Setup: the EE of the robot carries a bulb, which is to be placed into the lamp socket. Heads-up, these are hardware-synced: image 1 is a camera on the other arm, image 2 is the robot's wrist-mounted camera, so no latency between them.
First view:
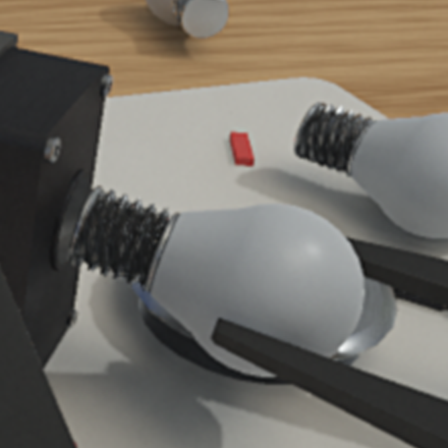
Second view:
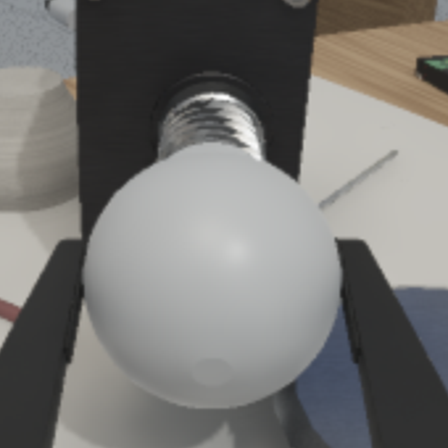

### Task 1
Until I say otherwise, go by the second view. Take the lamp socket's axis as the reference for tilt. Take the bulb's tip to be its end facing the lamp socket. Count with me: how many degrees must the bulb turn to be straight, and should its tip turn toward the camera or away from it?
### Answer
6 degrees, away from the camera.
